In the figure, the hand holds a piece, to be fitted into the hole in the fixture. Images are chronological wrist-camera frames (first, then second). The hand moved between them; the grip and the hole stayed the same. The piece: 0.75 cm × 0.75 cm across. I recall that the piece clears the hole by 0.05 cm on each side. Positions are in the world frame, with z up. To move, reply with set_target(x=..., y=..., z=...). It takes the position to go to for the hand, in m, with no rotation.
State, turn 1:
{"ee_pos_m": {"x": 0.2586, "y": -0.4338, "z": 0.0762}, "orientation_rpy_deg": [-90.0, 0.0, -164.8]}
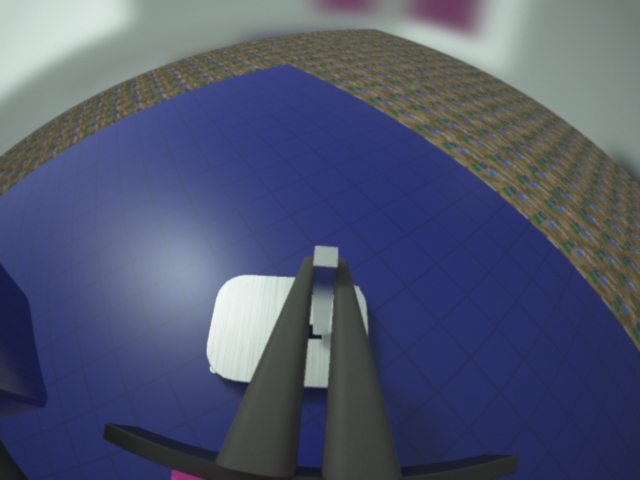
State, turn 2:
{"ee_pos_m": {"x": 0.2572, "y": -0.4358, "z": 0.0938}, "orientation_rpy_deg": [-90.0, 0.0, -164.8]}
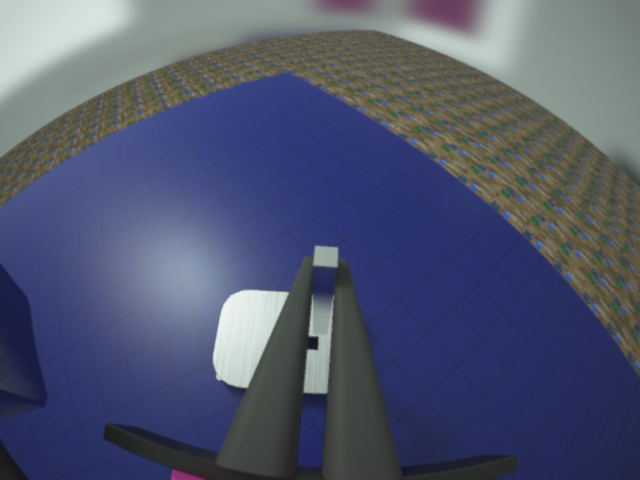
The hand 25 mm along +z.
set_target(x=0.2572, y=-0.4358, z=0.1188)
